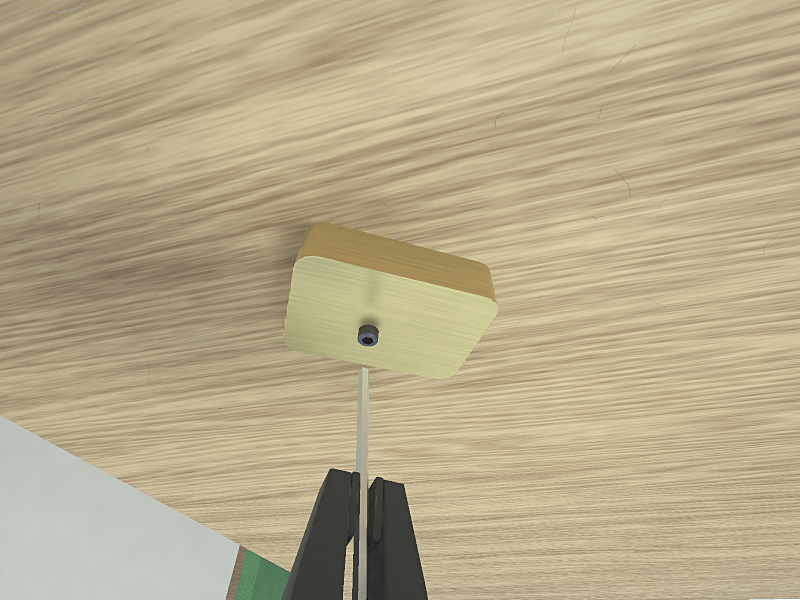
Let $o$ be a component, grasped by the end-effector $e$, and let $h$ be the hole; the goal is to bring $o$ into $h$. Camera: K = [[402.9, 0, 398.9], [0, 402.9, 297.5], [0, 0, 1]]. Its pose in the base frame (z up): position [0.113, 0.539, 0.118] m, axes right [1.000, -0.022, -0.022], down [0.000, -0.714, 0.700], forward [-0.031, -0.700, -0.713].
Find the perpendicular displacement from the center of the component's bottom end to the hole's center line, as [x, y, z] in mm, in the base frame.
[0.4, 1.0, 0.0]

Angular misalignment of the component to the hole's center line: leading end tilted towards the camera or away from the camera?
away

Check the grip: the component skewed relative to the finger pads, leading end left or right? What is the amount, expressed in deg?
5° left

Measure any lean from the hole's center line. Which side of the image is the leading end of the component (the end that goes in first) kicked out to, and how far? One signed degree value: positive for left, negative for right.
4°

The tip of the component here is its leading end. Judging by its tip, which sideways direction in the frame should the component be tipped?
Right

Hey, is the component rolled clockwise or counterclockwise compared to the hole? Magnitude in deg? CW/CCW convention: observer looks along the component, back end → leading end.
Hard to tell from this view: probably between 19° clockwise and 17° counterclockwise. A closer look or another angle would help.

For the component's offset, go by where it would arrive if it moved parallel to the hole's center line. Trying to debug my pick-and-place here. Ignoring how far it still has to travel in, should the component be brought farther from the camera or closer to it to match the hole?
Closer

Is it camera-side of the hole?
No.

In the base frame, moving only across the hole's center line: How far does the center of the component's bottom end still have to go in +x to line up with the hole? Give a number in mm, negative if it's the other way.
0.4

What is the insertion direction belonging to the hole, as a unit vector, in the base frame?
[0.00, 0.00, -1.00]
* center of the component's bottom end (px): (363,370)
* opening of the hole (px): (367,340)
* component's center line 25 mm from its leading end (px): (362,436)
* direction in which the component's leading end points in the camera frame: [-0.05, -0.66, 0.75]
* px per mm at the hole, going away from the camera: 1.7
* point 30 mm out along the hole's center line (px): (360,415)
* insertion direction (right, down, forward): [0.02, -0.70, 0.71]
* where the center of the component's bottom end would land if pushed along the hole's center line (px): (366,342)
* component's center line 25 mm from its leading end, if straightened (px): (356,438)
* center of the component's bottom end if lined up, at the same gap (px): (364,368)
